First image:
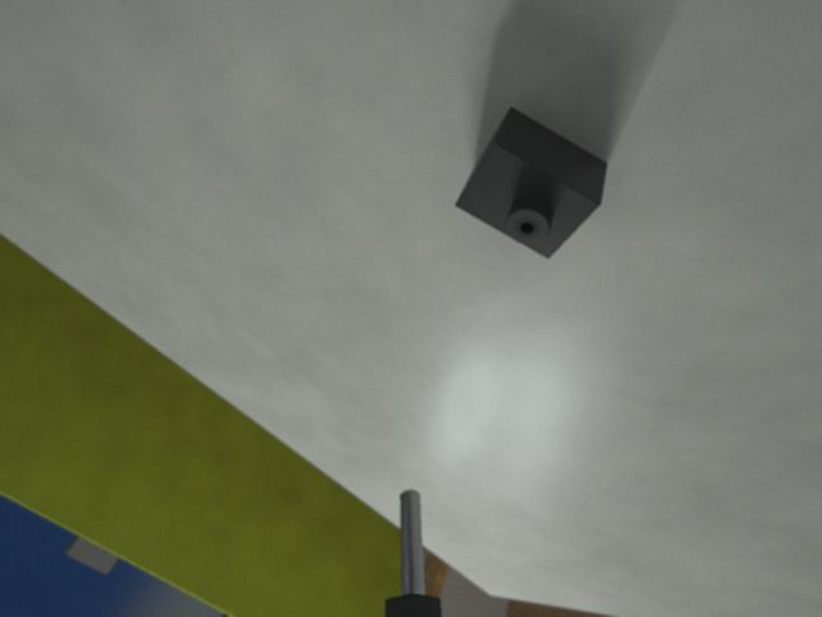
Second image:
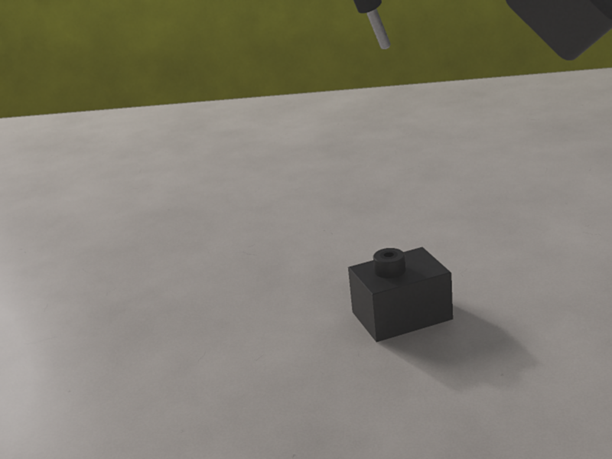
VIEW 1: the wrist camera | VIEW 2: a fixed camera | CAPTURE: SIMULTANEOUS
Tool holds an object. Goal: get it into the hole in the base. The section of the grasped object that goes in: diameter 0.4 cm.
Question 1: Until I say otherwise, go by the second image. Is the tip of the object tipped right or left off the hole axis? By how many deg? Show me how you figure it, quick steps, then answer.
Tip at (386, 46)
10 mm back along its center line: (377, 24)
If it were straight, that would be at (384, 20)
The difference has a component of 7.6 px left
At about 2.67 px/mm, that's 7.6 / 2.67 = 2.8 mm
Its tail end leans asin(2.8 / 10) = 16° that way, so its tip points right
Final answer: 16 deg right
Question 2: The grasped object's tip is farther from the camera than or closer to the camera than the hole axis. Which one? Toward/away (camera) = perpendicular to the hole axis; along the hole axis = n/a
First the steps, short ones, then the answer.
The second image: tip at (386, 46), hole at (388, 254)
The first image: tip at (410, 491), hole at (526, 228)
Let g be the gap along the axis, d the offset away from the second image's camera, and s the offset to the right in the second image
s ≈ 4.7 mm
In the second image it looks 79.5 mm out along the axis: 0.88 g + 0.48 d = 79.5
In the first image it looks -6.2 mm across the axis (right is positive): -0.66 d - 0.75 s = -6.2
Solving: g = 88.1 mm, d = 4.1 mm
Final answer: farther
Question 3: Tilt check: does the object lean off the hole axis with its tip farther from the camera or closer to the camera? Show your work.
Tip at (386, 46)
10 mm back along its center line: (377, 24)
If it were straight, that would be at (384, 20)
The difference has a component of 1.3 px closer to the camera
At about 0.58 px/mm, that's 1.3 / 0.58 = 2.2 mm
Its tail end leans asin(2.2 / 10) = 13° that way, so its tip points farther from the camera
Final answer: farther
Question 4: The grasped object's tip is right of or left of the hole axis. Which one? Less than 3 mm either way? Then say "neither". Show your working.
Tip at (386, 46), hole at (388, 254)
Gap along the axis ≈ 88.4 mm
Pushed straight in, it lands at (399, 249)
Its miss has a component of 11.1 px right
Scale that way ≈ 2.34 px/mm
Offset = 11.1 / 2.34 = 4.7 mm
Final answer: right
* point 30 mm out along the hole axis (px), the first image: (505, 295)
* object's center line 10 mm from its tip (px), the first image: (411, 548)
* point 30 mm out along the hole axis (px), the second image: (384, 190)
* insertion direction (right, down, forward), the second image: [0.11, 0.89, 0.44]
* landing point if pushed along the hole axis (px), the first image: (507, 222)
